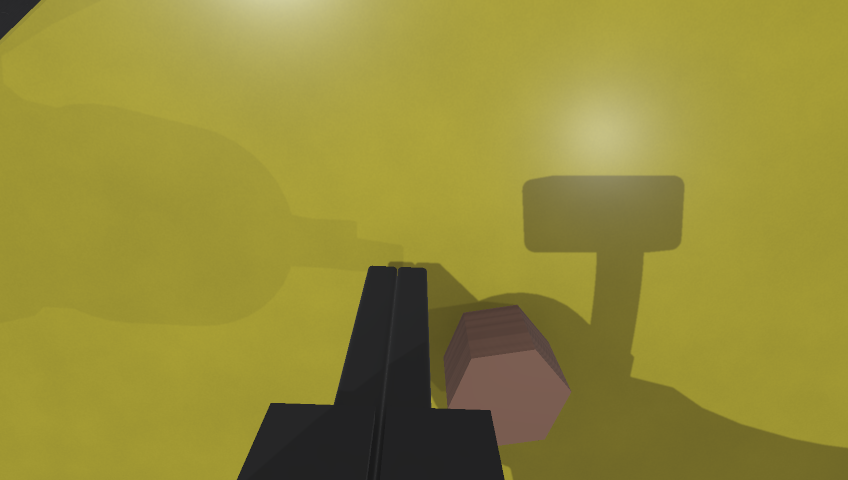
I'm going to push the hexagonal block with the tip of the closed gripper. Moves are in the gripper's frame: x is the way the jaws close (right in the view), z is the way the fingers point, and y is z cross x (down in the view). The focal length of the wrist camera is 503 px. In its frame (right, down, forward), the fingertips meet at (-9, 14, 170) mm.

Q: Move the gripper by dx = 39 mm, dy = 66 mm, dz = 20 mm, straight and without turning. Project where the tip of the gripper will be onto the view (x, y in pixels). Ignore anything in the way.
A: (486, 408)

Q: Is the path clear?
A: No
